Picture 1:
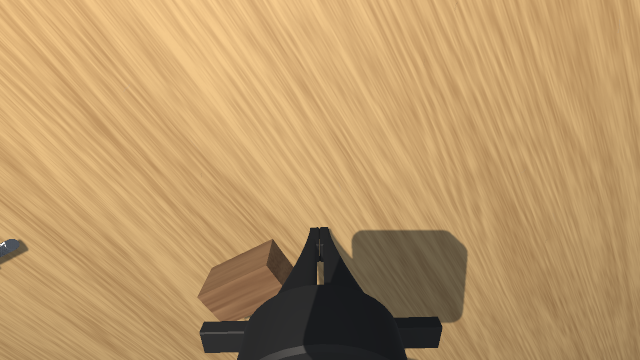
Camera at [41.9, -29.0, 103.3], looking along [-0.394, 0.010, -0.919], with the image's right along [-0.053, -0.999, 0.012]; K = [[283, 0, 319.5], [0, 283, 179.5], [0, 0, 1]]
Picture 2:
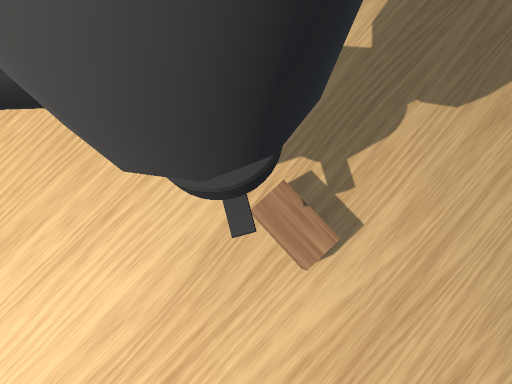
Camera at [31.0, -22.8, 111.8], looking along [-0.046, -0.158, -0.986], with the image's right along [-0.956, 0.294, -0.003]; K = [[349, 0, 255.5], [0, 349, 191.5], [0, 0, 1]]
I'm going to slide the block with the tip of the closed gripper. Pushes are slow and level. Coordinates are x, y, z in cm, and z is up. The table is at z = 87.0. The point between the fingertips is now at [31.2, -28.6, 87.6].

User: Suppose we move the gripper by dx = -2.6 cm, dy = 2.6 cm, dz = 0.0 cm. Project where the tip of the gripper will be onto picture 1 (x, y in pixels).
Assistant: [283, 268]

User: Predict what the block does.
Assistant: It slides, and turns clockwise by about 15° (seen from above).

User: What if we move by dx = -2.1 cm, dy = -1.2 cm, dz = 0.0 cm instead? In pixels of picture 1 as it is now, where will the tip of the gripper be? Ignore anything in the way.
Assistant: [338, 260]

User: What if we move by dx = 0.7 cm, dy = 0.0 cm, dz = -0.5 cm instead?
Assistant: [318, 221]
